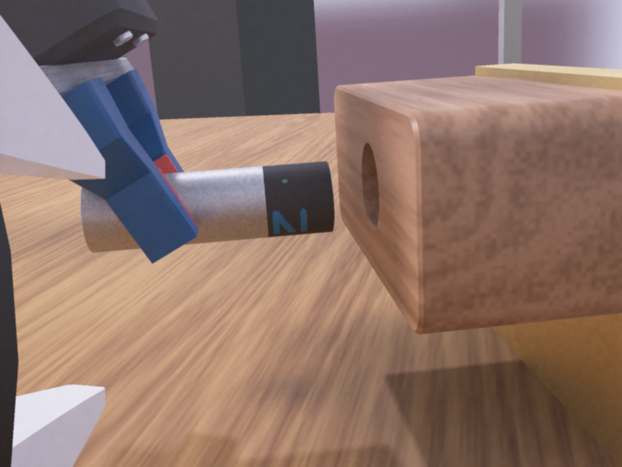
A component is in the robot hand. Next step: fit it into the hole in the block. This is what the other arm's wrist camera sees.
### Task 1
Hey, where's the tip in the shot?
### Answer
[330, 196]

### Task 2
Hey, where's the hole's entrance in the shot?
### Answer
[369, 186]

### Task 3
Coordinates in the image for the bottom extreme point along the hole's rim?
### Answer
[373, 230]

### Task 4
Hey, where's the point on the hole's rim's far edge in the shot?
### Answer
[362, 187]

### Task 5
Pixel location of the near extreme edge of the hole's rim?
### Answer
[378, 185]

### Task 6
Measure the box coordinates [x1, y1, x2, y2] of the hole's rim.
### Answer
[361, 142, 379, 229]

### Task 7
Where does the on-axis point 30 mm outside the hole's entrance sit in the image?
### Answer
[256, 196]

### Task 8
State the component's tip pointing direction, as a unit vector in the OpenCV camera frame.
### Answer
[0.99, -0.09, 0.07]

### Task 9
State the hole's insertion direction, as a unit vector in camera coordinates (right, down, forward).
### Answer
[0.99, -0.09, 0.09]

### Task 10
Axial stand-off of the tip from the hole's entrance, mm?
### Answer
8.1 mm

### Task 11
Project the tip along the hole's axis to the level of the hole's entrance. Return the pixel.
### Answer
[357, 194]

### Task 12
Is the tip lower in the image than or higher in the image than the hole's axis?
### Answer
Lower

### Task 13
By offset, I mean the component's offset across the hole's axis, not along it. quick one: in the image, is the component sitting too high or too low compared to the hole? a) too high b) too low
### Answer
b

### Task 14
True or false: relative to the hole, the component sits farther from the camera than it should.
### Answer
True

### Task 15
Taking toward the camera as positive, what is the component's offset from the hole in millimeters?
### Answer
-21.9 mm

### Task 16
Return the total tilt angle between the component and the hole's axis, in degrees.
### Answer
0.7 degrees
